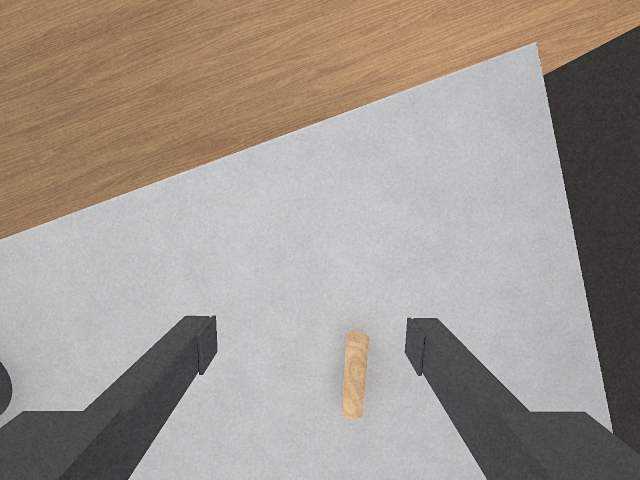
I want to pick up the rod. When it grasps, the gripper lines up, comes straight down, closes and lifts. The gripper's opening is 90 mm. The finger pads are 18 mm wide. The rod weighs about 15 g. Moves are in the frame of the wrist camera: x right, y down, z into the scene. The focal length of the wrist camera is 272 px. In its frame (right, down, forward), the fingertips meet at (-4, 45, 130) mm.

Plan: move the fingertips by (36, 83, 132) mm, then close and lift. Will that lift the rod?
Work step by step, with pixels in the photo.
Open fingertips: (307, 372) and (400, 372)
Their height above the table: 6 mm
Way in: clear.
The fingers overlap it by 15 mm from their tips.
Width at the pads: 20 mm
Once gripped, the pads press on it head-on.
Weight: about 15 g
Center of mass: (355, 374), 1 mm horizontally from the middle of where it's gripped
The pads can hold that.
Answer: Yes.
